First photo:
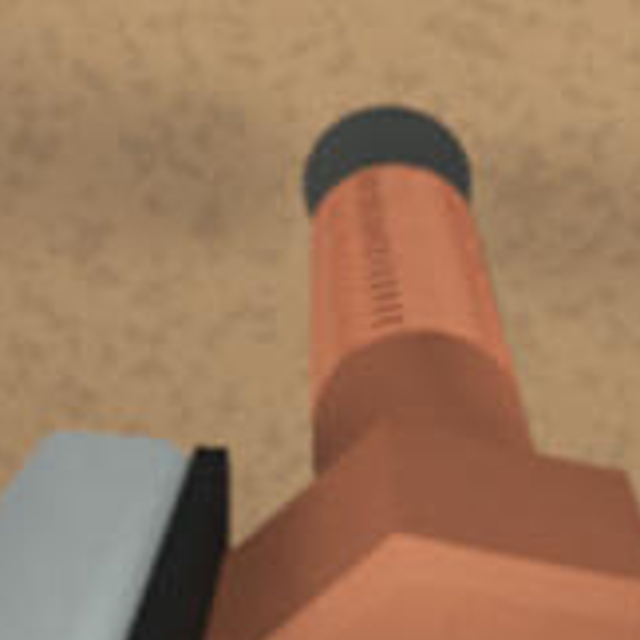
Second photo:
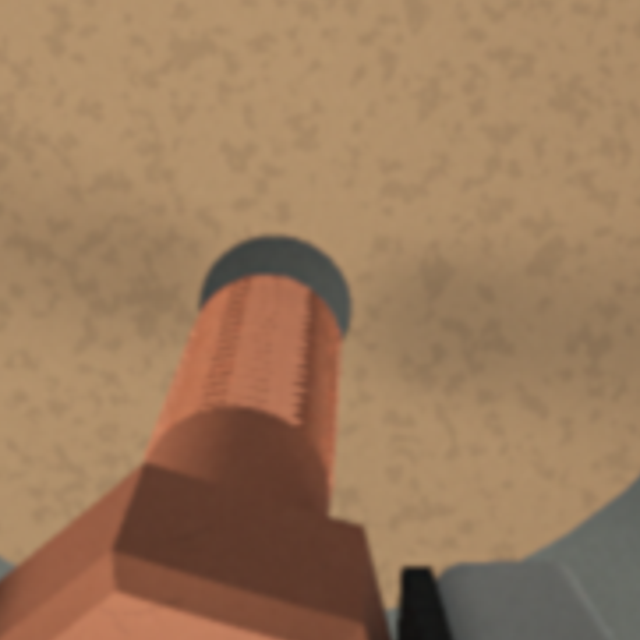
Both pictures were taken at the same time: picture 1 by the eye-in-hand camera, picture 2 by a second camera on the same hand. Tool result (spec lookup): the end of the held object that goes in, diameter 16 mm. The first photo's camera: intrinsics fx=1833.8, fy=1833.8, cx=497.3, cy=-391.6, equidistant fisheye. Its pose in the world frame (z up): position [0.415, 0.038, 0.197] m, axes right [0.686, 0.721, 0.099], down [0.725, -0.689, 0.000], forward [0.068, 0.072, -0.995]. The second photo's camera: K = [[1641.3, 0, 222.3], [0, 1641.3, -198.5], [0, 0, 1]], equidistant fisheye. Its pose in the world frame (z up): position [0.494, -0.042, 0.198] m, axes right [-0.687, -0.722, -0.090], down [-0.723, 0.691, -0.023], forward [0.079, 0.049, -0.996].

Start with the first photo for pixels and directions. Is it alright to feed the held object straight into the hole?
Yes. It's lined up and straight, so push it straight in.
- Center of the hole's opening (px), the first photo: (387, 186)
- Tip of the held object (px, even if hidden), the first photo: (393, 239)
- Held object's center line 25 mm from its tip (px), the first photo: (407, 339)
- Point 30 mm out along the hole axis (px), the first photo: (402, 290)
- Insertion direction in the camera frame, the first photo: [-0.10, 0.00, 1.00]
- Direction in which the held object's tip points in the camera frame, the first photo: [-0.10, 0.00, 1.00]
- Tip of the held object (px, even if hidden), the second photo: (267, 343)
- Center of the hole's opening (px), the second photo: (275, 308)
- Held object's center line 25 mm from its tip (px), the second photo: (249, 424)
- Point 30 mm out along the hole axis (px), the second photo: (256, 393)
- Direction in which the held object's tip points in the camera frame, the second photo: [0.09, 0.02, 1.00]
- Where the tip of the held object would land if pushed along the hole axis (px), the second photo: (275, 304)
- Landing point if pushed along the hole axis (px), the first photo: (387, 190)
